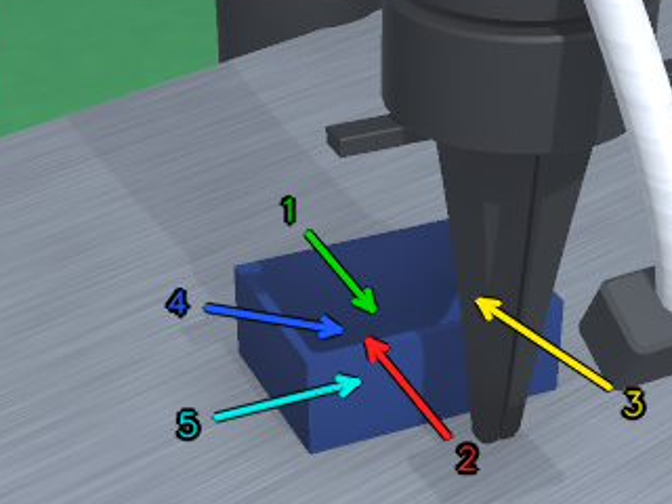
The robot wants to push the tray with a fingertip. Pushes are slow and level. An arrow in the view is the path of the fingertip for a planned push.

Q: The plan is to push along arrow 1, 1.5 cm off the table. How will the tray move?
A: It slides along with almost no turn.
